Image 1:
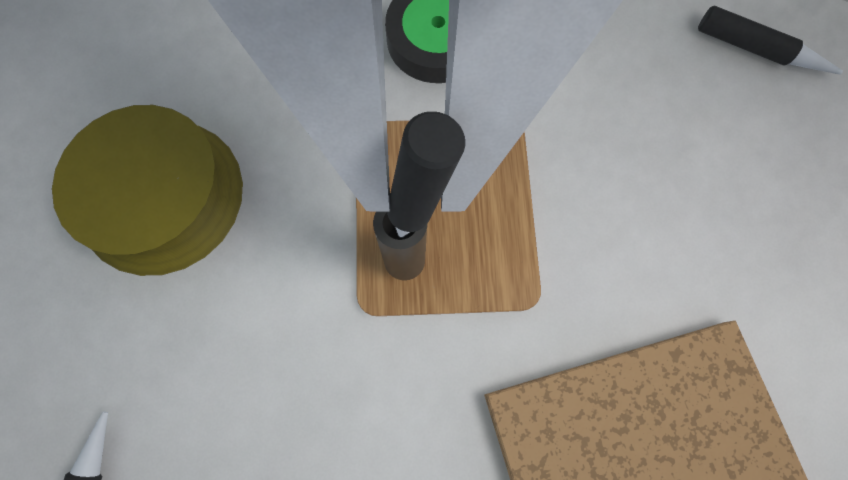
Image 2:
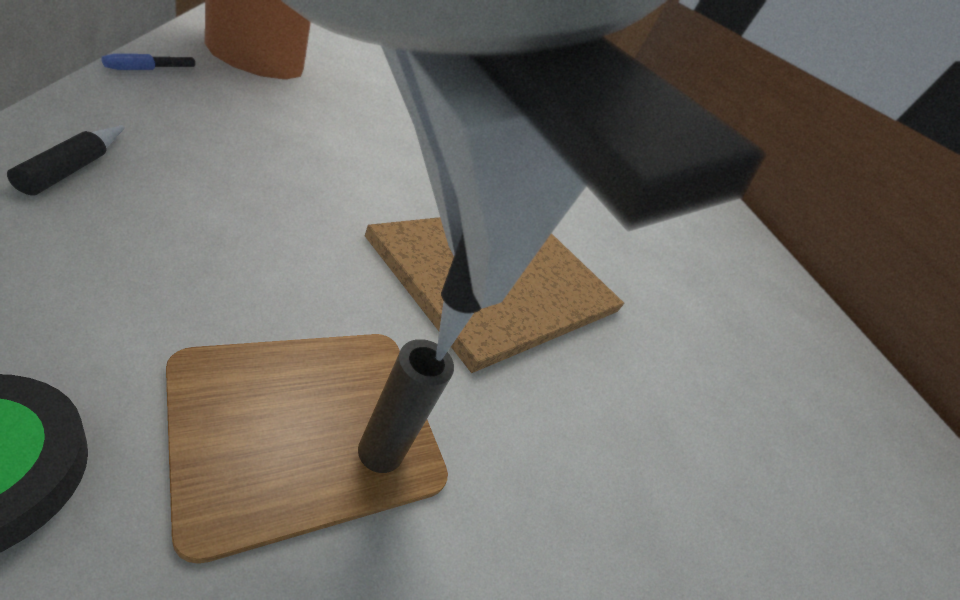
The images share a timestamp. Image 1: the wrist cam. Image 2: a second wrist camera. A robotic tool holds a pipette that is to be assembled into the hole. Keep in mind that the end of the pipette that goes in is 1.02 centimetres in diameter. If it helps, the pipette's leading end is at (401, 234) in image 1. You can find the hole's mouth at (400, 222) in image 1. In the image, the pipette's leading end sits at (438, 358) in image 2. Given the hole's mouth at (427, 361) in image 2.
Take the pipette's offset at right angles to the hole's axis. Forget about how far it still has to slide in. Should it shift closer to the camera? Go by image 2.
Yes
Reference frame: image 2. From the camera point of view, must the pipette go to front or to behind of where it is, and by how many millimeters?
To front, 2.9 mm
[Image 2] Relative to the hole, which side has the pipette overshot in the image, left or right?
Right
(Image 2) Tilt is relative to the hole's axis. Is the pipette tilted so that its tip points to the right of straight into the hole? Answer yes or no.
yes
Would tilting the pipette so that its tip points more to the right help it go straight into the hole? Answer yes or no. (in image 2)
no
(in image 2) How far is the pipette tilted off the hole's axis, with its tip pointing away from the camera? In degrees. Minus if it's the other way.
-5
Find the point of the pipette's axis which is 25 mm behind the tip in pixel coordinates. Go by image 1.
(409, 209)
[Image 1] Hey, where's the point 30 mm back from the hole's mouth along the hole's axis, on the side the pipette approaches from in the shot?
(396, 190)
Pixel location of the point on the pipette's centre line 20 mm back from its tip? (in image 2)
(457, 309)
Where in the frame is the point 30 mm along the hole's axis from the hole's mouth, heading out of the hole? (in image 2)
(461, 293)
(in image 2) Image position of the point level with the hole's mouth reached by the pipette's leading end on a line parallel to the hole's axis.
(438, 359)
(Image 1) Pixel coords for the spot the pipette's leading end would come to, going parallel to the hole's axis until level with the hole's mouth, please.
(401, 234)
